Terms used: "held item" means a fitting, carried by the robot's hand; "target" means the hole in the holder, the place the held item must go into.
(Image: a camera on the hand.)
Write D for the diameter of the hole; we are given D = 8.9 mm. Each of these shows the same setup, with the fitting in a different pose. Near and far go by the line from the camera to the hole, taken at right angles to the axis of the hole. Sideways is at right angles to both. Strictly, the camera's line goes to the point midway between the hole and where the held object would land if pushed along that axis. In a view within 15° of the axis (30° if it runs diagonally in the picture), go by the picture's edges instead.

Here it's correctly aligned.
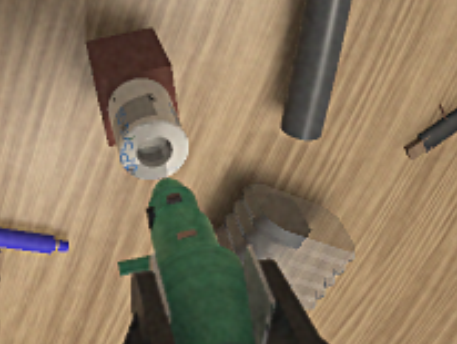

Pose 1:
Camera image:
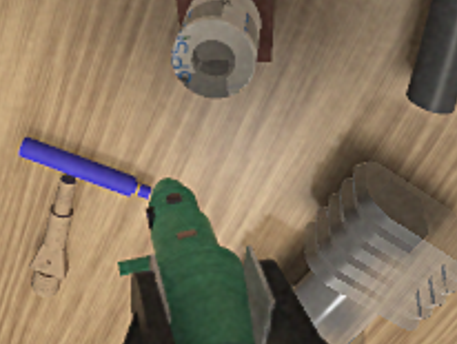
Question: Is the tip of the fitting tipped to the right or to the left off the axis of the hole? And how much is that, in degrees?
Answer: Left, 21 deg

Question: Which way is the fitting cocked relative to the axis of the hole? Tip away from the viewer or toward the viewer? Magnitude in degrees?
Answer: Away, 3 deg

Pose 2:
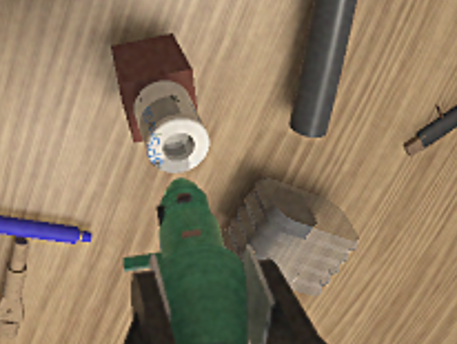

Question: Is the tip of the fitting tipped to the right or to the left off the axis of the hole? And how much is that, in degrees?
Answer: Right, 5 deg

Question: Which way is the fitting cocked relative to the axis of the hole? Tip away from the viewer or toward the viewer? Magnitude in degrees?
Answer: Away, 2 deg

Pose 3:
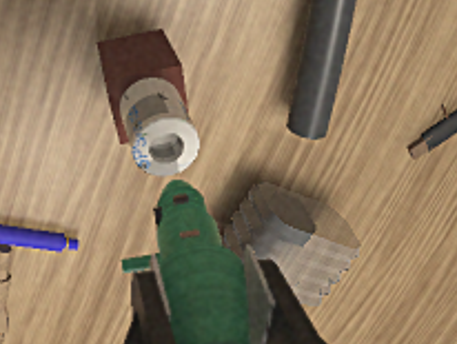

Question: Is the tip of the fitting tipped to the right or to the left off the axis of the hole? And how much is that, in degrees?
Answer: Right, 4 deg

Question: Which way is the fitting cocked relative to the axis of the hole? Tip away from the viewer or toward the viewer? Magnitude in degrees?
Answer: Away, 2 deg

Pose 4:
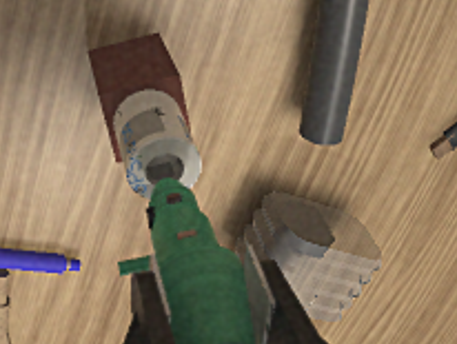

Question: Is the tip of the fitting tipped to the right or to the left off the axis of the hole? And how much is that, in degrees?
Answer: 0 deg

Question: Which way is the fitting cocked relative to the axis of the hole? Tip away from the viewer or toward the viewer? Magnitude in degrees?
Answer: 0 deg

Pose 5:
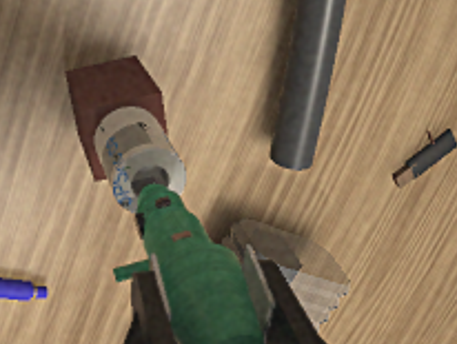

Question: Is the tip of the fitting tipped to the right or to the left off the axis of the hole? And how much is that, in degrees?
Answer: 0 deg

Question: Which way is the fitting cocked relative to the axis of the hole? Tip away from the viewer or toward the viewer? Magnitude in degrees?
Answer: Toward, 2 deg

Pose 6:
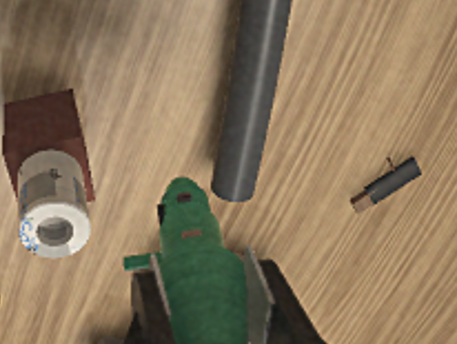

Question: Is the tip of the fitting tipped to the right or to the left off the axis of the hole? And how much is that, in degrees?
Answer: Right, 6 deg

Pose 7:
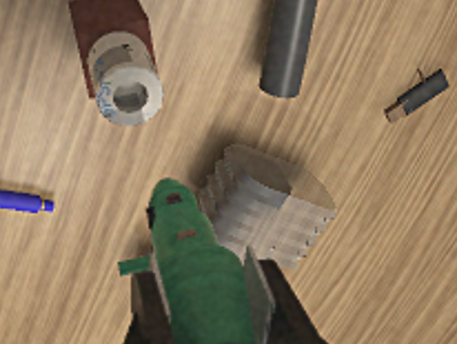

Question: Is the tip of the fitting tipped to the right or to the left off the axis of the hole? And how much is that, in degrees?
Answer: 0 deg

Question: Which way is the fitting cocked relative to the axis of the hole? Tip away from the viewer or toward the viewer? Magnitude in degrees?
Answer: 0 deg
